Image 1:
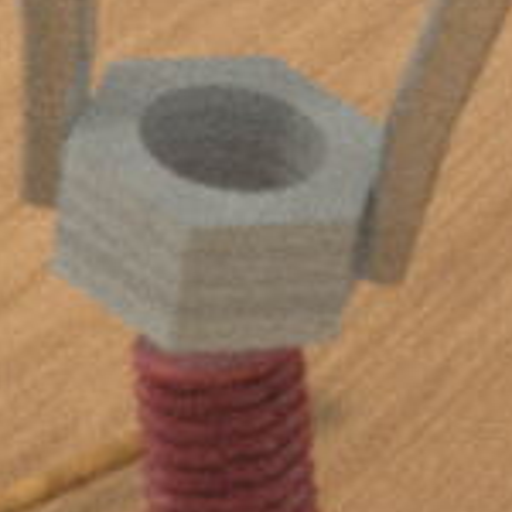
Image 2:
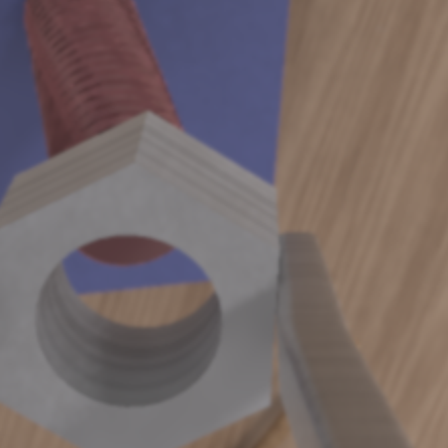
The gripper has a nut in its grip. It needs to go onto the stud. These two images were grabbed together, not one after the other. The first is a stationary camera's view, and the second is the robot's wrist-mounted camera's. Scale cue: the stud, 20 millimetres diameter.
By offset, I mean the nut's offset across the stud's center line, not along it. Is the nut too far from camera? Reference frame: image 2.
Yes

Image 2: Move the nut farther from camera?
No

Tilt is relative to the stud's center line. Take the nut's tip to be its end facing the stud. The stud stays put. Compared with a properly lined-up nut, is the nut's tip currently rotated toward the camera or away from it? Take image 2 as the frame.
The tip is rotated 13° away from the camera.
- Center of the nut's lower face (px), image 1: [212, 263]
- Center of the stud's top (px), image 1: [215, 336]
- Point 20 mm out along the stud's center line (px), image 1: [199, 171]
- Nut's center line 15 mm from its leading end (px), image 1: [230, 153]
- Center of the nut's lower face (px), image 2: [143, 251]
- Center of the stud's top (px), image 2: [134, 206]
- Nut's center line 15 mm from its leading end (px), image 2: [130, 312]
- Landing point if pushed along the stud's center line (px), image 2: [132, 212]
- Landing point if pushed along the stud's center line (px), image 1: [219, 333]

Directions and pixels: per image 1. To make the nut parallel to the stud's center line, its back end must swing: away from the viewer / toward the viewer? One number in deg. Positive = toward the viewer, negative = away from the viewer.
-13

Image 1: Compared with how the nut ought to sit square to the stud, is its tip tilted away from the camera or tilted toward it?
Away from the camera

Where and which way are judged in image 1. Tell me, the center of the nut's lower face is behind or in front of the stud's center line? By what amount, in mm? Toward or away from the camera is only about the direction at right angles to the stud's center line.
Behind, 0.7 mm

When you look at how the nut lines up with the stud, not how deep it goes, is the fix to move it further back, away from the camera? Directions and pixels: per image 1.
No
